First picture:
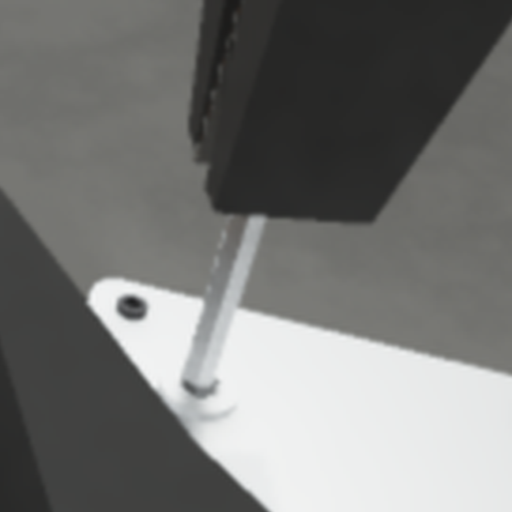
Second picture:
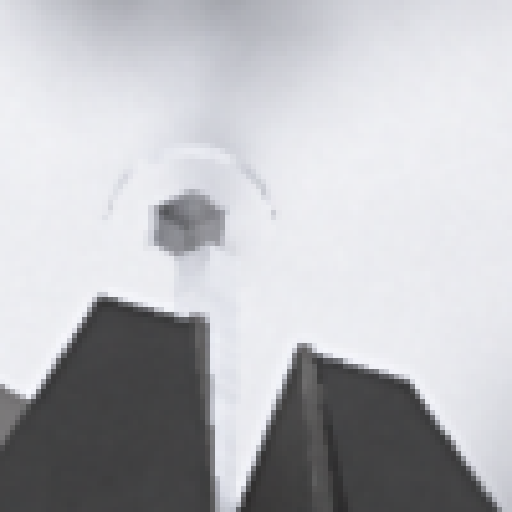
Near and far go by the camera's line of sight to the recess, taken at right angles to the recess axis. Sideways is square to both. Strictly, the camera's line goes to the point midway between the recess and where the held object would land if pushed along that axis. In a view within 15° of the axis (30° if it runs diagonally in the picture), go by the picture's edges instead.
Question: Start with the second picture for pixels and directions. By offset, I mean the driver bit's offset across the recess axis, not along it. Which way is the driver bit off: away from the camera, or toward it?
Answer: away

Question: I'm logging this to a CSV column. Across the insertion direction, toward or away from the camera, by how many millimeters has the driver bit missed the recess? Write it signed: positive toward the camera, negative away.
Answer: -1

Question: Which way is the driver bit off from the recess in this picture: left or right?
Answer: right
